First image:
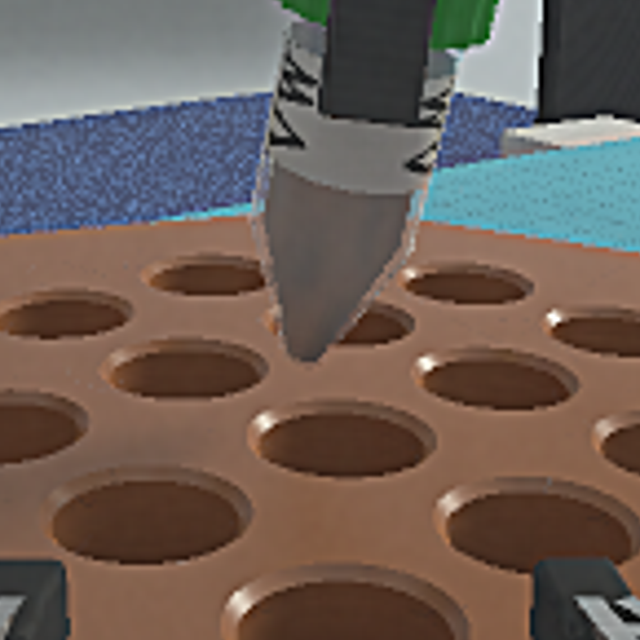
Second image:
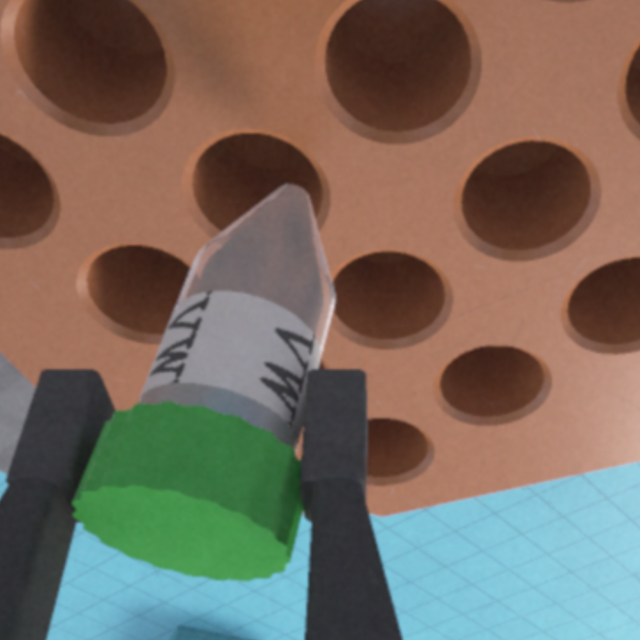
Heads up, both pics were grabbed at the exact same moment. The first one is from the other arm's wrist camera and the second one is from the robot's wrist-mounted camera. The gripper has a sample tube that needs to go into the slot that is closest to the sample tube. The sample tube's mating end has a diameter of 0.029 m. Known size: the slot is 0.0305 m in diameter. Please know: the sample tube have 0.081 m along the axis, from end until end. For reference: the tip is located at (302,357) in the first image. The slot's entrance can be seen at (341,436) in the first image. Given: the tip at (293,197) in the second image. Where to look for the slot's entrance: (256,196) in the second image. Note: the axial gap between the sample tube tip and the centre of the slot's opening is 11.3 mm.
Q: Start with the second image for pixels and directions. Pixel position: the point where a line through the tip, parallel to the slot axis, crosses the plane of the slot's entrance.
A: (297,169)
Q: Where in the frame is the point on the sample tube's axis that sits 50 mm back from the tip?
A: (232,383)
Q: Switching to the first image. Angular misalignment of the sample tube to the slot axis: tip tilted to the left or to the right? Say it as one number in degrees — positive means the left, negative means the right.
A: 10
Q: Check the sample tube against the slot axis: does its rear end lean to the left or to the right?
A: right
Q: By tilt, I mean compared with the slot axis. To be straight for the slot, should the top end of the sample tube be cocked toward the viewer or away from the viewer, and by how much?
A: Away from the viewer, 9°
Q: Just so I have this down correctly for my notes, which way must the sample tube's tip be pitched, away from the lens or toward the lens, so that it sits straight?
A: Toward
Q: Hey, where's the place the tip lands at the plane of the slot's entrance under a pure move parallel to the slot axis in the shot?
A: (301,413)
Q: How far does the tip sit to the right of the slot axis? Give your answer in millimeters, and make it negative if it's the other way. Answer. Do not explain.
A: -8
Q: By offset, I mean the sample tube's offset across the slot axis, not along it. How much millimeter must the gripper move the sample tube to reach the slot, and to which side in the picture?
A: 8 mm to the right
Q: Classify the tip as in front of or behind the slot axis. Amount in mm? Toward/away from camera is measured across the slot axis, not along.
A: behind, 10 mm
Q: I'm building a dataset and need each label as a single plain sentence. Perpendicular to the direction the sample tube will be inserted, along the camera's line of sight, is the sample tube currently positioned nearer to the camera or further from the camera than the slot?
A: It is positioned further from the camera.
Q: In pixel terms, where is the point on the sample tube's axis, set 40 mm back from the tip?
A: (347,158)
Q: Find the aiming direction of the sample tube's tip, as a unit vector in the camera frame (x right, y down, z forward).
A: [-0.19, 0.82, 0.53]
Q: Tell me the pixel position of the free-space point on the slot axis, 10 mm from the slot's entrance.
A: (343,384)
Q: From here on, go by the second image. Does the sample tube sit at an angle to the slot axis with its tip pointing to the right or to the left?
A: right
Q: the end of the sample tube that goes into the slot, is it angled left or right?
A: right
